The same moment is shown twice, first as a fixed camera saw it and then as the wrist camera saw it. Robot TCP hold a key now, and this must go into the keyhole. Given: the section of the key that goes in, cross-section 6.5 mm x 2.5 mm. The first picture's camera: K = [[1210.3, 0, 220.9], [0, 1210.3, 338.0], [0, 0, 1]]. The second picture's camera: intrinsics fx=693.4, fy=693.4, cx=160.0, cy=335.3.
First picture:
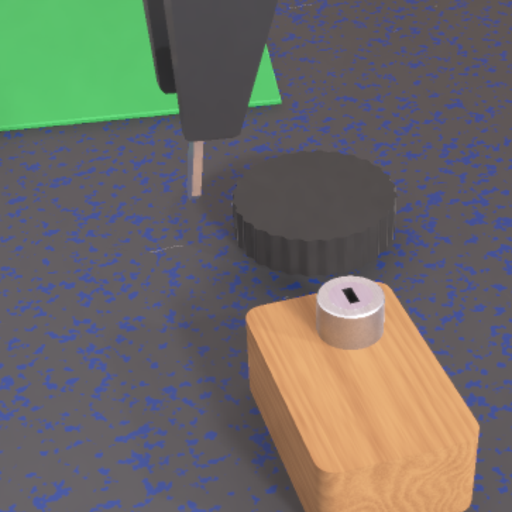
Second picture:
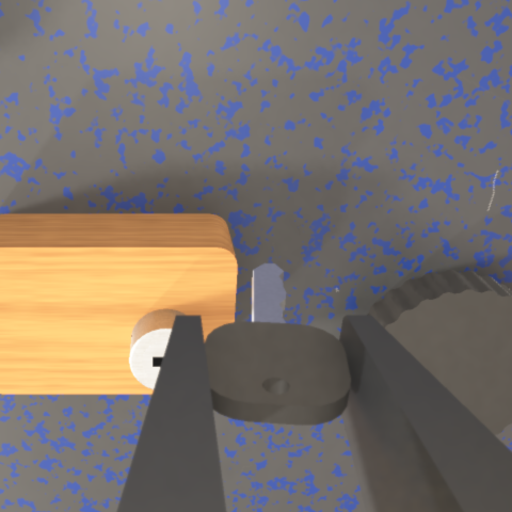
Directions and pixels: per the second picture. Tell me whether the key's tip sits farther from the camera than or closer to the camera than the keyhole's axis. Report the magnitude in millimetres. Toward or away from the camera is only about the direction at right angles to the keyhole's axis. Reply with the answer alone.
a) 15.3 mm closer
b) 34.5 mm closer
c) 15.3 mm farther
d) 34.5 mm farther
b

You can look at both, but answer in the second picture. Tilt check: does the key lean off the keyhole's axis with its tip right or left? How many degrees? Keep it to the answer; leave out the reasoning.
7° right

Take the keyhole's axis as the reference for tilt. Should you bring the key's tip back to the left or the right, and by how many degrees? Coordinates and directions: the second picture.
The left, 7°

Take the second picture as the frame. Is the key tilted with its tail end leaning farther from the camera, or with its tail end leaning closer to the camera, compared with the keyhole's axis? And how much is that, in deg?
4° farther

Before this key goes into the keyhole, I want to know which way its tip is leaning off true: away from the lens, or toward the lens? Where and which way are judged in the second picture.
Toward the lens

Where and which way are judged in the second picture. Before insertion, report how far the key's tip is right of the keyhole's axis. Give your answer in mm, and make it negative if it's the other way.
25.6
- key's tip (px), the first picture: (192, 197)
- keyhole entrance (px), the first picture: (350, 295)
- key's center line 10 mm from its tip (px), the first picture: (194, 167)
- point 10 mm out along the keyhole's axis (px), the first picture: (351, 266)
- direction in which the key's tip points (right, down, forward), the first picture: [-0.05, 0.71, 0.70]
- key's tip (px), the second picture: (269, 269)
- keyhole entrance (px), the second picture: (165, 361)
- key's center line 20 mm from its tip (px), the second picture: (271, 322)
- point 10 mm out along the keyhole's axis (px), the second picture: (166, 382)
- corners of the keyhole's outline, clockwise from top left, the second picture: (152, 356), (179, 356), (179, 366), (152, 366)
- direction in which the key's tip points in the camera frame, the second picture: [0.11, -0.54, 0.83]
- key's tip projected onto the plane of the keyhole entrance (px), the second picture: (252, 220)
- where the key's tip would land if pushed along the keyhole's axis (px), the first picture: (200, 283)

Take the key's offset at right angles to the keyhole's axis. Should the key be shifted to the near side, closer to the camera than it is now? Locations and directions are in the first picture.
Yes

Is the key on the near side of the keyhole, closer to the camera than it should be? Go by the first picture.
No
